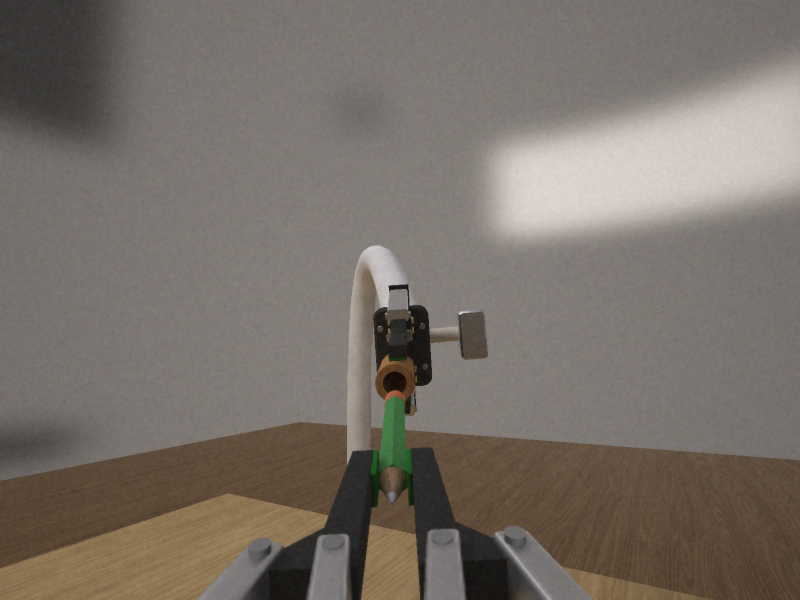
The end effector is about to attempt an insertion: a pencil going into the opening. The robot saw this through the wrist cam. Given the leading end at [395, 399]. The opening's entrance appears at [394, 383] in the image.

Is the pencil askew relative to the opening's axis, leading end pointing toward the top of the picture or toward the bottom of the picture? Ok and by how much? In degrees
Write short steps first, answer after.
Leading end at [395, 399]
50 mm back along its center line: [394, 437]
If it were straight, that would be at [390, 434]
The difference has a component of 2.8 px toward the bottom of the picture
At about 2.49 px/mm, that's 2.8 / 2.49 = 1.1 mm
Its tail end leans asin(1.1 / 50) = 1° that way, so its leading end points toward the top of the picture
Answer: up, 1 deg
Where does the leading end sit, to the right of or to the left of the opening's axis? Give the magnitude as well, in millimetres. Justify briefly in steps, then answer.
Leading end at [395, 399], opening at [394, 383]
Gap along the axis ≈ 11.4 mm
Pushed straight in, it lands at [395, 394]
Its miss has a component of 1.1 px right
Scale that way ≈ 1.86 px/mm
Offset = 1.1 / 1.86 = 0.6 mm
Answer: right, 0.6 mm
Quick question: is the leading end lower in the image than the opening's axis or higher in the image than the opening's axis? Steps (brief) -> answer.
Leading end at [395, 399], opening at [394, 383]
Gap along the axis ≈ 11.4 mm
Pushed straight in, it lands at [395, 394]
Its miss has a component of 10.9 px toward the bottom of the picture
Scale that way ≈ 1.84 px/mm
Offset = 10.9 / 1.84 = 5.9 mm
Answer: lower
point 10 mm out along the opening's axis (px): [394, 387]
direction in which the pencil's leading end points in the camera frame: [-0.01, -0.07, 1.00]
